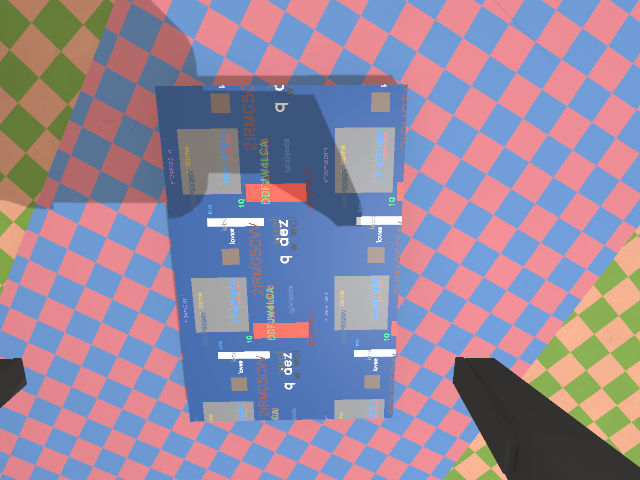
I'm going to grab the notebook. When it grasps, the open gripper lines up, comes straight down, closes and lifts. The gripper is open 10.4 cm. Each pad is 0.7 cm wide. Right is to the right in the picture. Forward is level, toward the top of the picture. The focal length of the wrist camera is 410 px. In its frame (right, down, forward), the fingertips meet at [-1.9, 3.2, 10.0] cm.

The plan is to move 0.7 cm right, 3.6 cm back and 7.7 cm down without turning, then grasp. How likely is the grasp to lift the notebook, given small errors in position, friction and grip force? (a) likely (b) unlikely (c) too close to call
a

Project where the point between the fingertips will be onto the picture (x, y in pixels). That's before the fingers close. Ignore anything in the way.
[290, 342]
